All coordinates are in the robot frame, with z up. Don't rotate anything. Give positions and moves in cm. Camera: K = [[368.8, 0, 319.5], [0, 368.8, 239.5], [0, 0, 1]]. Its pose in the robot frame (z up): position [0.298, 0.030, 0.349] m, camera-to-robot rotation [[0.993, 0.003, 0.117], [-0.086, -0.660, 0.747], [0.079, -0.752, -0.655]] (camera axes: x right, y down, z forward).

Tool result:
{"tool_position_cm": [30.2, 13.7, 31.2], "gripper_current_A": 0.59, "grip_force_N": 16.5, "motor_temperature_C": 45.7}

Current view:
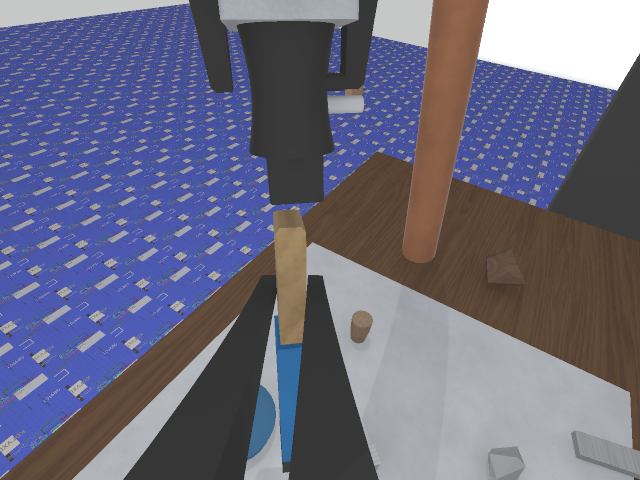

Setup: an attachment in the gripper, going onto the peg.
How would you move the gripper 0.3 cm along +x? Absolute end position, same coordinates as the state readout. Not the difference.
[30.5, 13.7, 31.2]
